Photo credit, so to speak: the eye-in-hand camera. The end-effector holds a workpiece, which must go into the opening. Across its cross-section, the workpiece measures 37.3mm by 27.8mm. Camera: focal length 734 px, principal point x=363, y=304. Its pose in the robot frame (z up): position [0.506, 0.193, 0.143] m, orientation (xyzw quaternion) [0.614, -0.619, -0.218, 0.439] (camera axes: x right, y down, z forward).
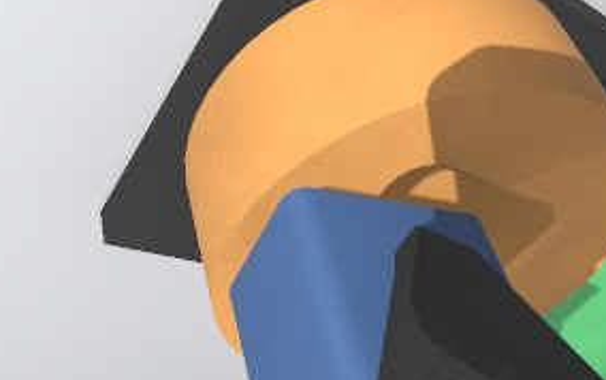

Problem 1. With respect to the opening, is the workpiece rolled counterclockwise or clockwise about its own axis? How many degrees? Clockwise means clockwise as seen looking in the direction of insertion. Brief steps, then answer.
Across its leading end, its midline runs from x=253, y=245 to x=443, y=267
Matched to the opening, that would run from x=260, y=235 to x=434, y=276
So it's rolled about 8° counterclockwise
So: counterclockwise, 8 deg
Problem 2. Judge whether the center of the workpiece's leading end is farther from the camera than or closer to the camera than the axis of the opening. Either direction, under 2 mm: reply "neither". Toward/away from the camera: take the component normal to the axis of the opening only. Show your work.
Leading end at x=356, y=257, opening at x=444, y=251
Gap along the axis ≈ 6.2 mm
Pushed straight in, it lands at x=346, y=229
Its miss has a component of 55.8 px closer to the camera
Scale that way ≈ 3.17 px/mm
Offset = 55.8 / 3.17 = 17.6 mm
So: closer
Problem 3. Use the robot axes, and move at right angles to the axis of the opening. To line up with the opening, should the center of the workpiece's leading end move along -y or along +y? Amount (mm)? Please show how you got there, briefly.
Move right ≈ 15.0 mm, along [0.40, -0.92, 0.00]
Move farther from the camera ≈ 17.6 mm, along [-0.92, -0.40, 0.00]
y: 15.0 × -0.92 + 17.6 × -0.4 = -20.8 mm
So: -y, 20.8 mm
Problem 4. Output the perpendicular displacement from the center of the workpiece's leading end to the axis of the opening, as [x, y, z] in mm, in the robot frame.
[-10.2, -20.7, 0.0]
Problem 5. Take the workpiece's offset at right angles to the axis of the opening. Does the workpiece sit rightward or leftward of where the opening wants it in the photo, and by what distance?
Leftward, 15.0 mm
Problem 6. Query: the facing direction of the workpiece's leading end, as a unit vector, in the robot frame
[0.00, 0.00, -1.00]
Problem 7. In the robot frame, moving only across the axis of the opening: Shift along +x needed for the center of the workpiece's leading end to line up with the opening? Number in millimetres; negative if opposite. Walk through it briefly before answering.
Move right ≈ 15.0 mm, along [0.40, -0.92, 0.00]
Move farther from the camera ≈ 17.6 mm, along [-0.92, -0.40, 0.00]
x: 15.0 × 0.4 + 17.6 × -0.92 = -10.2 mm
So: -10.2
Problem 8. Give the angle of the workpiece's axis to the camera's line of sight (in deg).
55 deg
